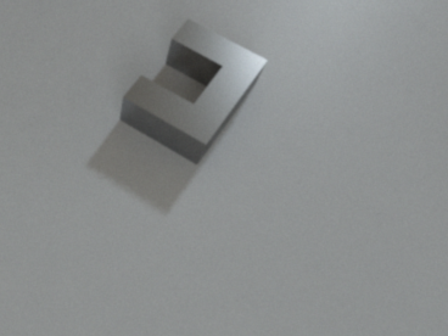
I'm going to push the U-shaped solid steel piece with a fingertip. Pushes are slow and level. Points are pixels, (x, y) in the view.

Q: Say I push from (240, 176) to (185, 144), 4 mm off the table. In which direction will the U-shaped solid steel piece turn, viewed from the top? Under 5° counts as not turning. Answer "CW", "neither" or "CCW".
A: CW
